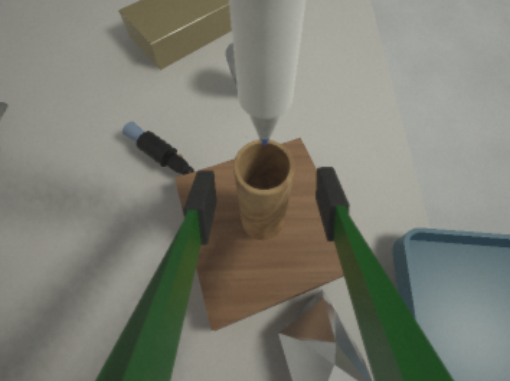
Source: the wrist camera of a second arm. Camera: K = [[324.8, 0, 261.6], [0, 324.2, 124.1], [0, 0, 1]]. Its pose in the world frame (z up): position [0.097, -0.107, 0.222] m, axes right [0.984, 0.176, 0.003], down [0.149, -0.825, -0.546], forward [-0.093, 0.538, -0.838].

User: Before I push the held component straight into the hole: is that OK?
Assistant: Yes. It's lined up and straight, so guide it straight in.
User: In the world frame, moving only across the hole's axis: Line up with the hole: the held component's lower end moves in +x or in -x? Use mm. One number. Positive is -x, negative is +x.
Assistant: 0.0
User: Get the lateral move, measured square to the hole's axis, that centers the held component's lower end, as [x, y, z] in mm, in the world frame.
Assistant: [0.0, 0.0, 0.0]
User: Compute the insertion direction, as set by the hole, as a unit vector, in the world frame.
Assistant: [0.00, 0.00, -1.00]
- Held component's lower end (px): (264, 143)
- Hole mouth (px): (264, 165)
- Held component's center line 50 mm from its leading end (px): (266, 31)
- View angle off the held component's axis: 29.8°
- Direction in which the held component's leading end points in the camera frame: [0.00, 0.55, 0.84]
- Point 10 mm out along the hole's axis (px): (264, 153)
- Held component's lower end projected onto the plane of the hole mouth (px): (264, 165)
